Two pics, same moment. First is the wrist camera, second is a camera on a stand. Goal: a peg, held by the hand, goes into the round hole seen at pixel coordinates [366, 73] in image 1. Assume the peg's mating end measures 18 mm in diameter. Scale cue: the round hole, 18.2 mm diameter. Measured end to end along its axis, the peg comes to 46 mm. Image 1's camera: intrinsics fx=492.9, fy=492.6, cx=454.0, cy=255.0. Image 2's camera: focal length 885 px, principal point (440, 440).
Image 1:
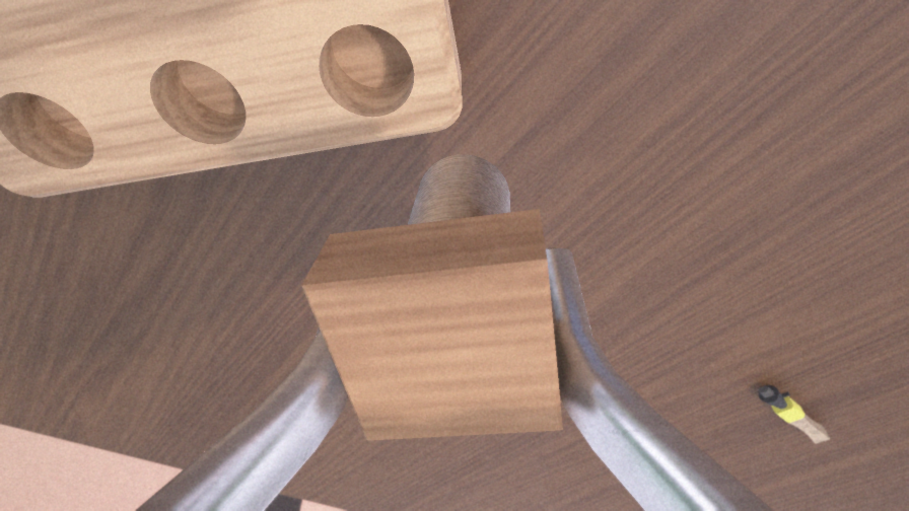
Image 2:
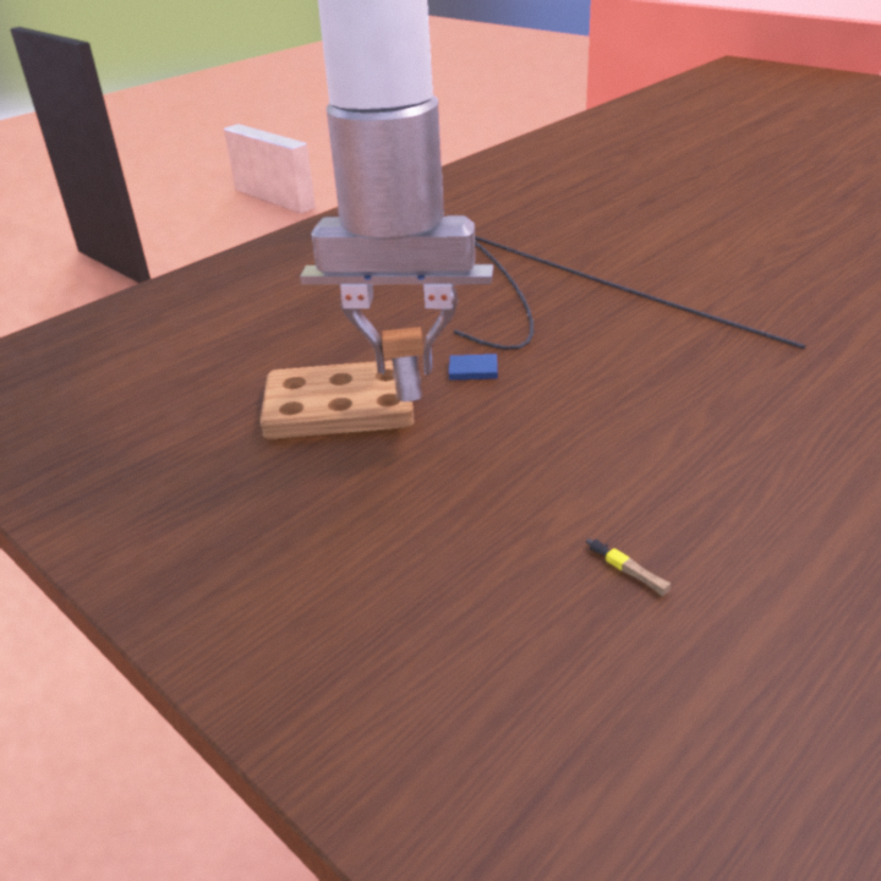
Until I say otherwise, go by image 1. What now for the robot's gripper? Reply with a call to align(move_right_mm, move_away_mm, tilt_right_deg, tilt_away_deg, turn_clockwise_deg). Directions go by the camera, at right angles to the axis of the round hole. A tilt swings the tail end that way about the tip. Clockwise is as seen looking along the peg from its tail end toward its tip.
align(-21.3, -15.6, 6, 10, 0)

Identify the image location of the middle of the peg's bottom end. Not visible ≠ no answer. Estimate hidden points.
(464, 195)

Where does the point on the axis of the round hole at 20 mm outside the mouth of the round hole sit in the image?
(351, 126)

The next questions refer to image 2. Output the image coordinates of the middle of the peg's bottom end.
(409, 397)

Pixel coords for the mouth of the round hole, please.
(388, 400)

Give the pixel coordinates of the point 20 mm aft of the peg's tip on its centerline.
(406, 370)

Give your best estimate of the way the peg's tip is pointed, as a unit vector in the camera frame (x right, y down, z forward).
[0.10, 0.91, 0.40]

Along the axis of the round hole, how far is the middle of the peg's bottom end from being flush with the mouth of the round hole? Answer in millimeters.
14.1 mm

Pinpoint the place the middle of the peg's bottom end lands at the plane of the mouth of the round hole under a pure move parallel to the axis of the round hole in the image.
(410, 414)

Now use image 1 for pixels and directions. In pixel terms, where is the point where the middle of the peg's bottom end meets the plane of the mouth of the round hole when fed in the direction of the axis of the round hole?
(463, 156)
